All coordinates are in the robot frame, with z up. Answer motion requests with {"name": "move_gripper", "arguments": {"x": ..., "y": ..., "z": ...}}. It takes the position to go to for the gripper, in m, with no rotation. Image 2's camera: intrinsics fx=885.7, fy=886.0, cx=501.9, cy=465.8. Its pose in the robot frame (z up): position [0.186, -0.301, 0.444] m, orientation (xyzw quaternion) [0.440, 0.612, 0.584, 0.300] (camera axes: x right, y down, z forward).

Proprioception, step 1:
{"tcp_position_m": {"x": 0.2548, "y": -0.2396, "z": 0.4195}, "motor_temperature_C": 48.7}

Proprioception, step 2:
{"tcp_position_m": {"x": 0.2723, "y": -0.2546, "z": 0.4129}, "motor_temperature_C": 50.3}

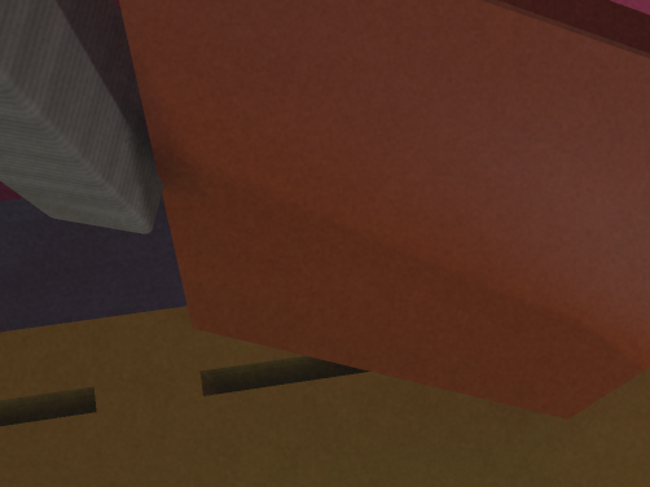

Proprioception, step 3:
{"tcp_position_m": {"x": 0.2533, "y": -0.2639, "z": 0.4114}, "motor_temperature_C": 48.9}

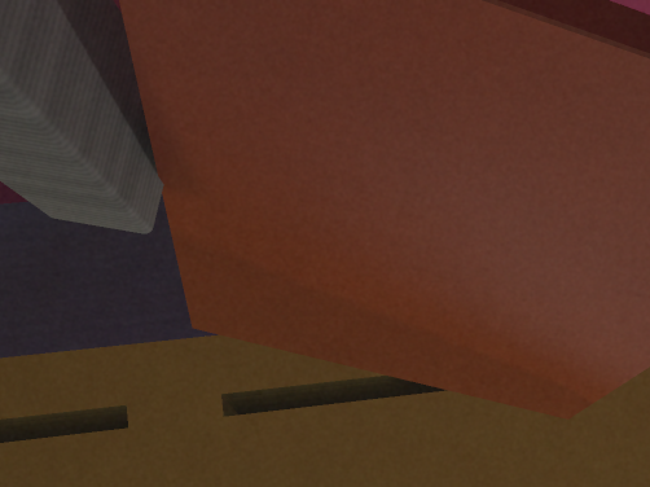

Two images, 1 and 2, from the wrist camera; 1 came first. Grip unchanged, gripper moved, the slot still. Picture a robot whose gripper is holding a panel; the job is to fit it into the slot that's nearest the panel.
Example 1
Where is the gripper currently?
{"x": 0.2533, "y": -0.2639, "z": 0.4114}
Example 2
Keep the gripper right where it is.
{"name": "move_gripper", "arguments": {"x": 0.2533, "y": -0.2639, "z": 0.4114}}
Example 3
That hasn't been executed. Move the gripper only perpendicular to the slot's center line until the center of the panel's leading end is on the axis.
{"name": "move_gripper", "arguments": {"x": 0.2536, "y": -0.2648, "z": 0.4068}}
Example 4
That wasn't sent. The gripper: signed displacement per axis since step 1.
{"x": -0.0015, "y": -0.0243, "z": -0.0081}
